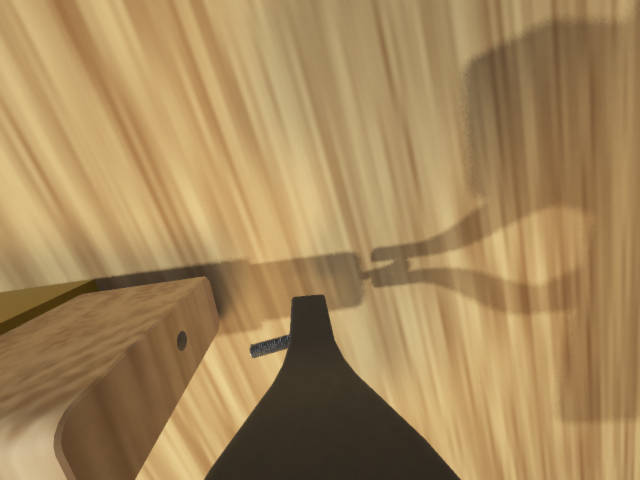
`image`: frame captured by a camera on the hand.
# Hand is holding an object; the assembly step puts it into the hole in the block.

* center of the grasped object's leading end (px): [252, 351]
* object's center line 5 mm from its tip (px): [274, 345]
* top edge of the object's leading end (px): [250, 344]
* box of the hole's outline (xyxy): [176, 330, 187, 351]
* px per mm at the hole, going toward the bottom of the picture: 4.5
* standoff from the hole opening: 17.9 mm
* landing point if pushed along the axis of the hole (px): [167, 364]
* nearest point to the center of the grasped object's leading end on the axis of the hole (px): [257, 329]
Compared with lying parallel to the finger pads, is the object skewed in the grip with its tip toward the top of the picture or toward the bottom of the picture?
down
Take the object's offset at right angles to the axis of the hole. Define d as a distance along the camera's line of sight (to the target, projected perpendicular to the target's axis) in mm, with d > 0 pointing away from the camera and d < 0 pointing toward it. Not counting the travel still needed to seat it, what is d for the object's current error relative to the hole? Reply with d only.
-5.4
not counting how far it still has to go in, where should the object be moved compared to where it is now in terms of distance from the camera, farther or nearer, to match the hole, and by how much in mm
farther, 5.4 mm
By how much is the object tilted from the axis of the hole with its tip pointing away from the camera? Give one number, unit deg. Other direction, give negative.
4
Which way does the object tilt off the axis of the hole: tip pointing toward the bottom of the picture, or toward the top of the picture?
down
